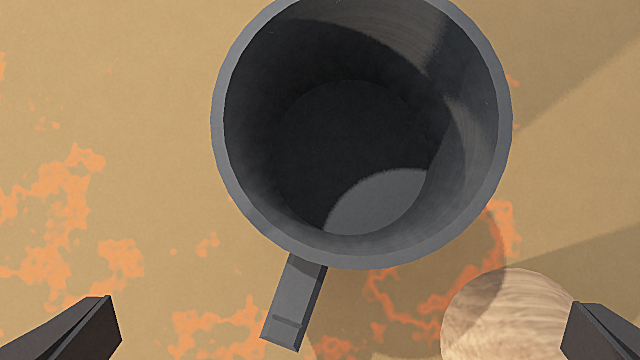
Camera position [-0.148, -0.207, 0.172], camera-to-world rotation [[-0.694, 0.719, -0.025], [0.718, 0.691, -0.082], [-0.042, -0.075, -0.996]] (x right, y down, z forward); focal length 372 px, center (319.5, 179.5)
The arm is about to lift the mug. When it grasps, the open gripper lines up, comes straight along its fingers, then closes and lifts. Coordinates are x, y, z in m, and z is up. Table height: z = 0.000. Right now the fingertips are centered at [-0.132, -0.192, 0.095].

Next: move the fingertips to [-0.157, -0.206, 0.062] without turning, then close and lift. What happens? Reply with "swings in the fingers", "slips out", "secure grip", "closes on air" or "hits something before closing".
secure grip
